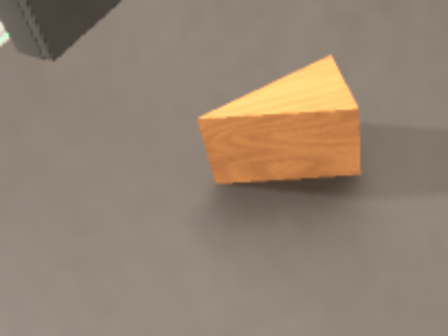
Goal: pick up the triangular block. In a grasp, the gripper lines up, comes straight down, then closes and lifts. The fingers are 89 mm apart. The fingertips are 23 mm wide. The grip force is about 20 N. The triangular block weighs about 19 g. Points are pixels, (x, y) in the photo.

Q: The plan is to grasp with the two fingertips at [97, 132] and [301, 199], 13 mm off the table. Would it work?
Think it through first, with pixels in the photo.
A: Way in: clear.
The fingers overlap it by 24 mm from their tips.
They only catch its edge, so the first finger pushes it aside.
Answer: No
